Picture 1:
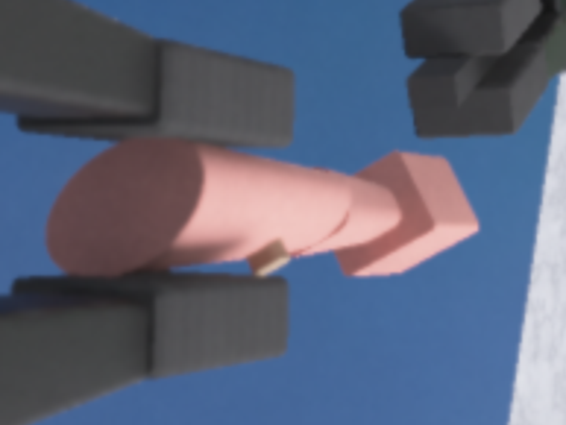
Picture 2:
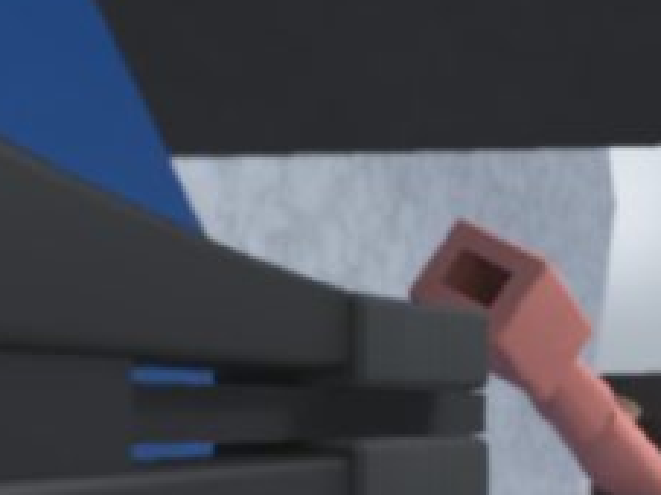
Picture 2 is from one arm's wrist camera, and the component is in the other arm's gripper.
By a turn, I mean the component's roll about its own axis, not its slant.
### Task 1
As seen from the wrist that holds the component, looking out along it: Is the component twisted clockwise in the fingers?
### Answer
no
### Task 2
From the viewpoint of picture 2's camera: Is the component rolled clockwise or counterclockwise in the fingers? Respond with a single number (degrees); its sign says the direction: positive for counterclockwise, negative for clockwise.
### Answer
-29
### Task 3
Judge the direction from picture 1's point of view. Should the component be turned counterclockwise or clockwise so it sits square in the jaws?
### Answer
clockwise
